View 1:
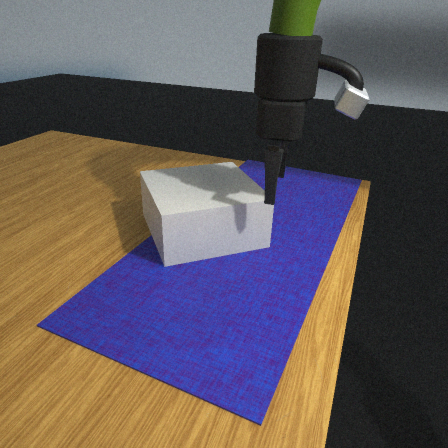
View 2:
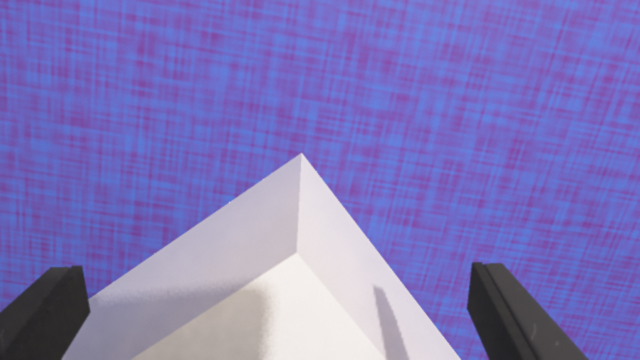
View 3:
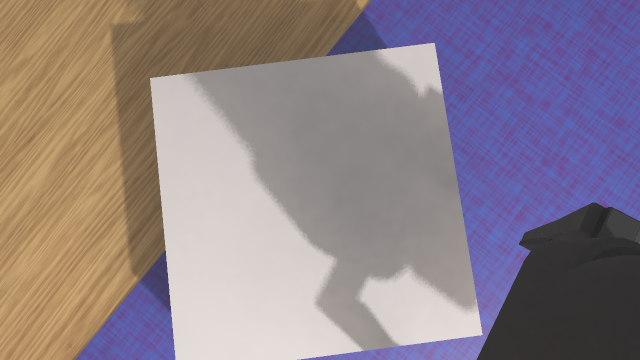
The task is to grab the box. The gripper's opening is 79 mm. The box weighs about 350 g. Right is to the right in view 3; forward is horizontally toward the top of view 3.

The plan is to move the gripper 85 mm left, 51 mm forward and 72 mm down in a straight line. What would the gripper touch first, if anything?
The box
